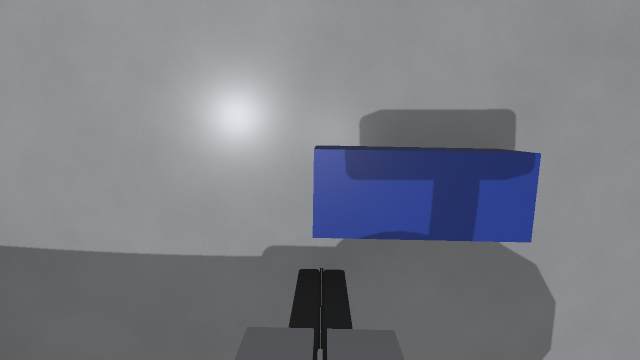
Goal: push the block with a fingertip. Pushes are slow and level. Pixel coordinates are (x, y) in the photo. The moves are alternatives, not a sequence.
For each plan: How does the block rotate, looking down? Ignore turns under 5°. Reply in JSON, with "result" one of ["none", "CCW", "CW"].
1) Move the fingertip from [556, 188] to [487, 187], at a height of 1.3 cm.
{"result": "none"}
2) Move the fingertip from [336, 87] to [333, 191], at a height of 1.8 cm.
{"result": "CCW"}
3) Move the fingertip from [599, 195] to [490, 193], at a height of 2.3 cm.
{"result": "none"}
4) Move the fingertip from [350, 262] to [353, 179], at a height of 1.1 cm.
{"result": "CW"}
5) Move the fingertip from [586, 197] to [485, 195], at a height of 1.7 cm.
{"result": "none"}
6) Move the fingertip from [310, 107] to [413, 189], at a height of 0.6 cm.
{"result": "CCW"}
